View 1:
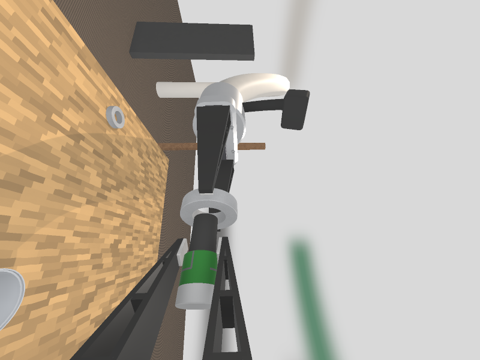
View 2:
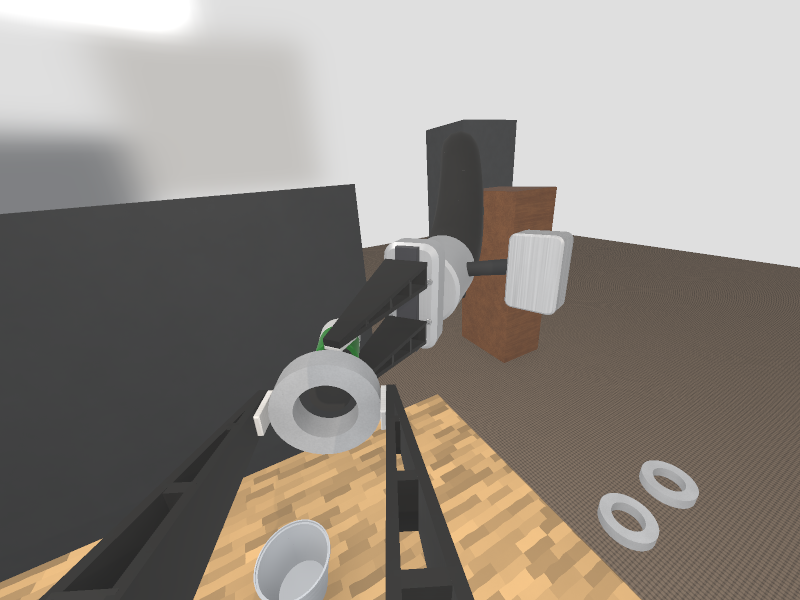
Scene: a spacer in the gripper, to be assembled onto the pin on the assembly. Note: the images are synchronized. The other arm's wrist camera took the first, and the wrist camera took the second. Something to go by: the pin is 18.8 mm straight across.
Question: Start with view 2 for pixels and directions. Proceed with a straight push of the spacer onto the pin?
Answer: Yes. It's lined up and straight, so push it straight on.
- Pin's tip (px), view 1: (206, 219)
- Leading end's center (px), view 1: (209, 216)
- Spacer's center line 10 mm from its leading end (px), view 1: (210, 206)
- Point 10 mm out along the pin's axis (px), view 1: (207, 208)
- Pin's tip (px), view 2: (330, 395)
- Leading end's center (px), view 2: (329, 394)
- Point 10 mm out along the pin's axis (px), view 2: (327, 410)
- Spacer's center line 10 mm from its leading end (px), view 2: (326, 409)
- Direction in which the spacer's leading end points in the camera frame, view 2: [-0.09, -0.36, 0.93]
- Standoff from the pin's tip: 2 mm
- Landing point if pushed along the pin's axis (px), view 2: (329, 391)
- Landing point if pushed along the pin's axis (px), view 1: (208, 219)
